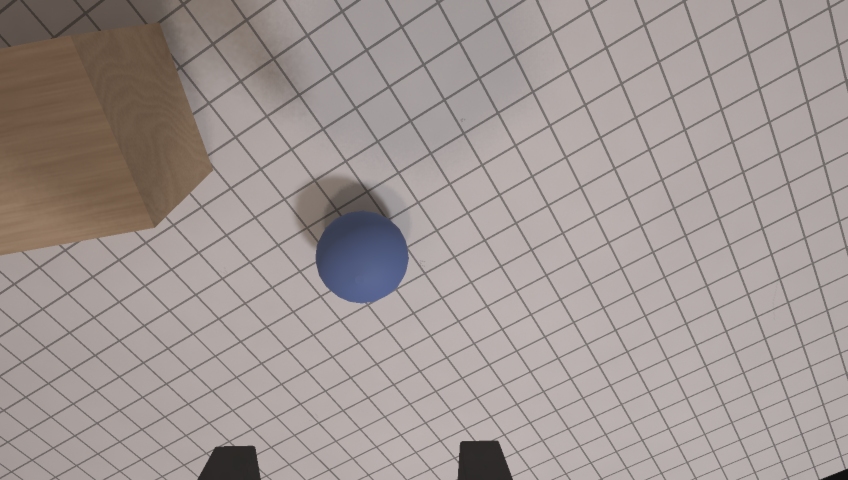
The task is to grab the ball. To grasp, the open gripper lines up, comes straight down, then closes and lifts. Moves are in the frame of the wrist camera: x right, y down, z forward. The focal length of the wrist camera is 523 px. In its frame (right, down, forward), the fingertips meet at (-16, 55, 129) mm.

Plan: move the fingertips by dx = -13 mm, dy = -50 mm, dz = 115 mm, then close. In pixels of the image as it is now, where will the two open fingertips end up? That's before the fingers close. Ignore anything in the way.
(309, 251) and (414, 251)

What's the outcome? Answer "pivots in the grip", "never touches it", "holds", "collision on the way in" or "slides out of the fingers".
holds

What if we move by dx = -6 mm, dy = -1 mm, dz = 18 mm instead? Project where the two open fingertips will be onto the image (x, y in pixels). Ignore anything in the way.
(255, 437) and (431, 433)

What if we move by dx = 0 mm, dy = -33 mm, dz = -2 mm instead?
(256, 334) and (459, 332)
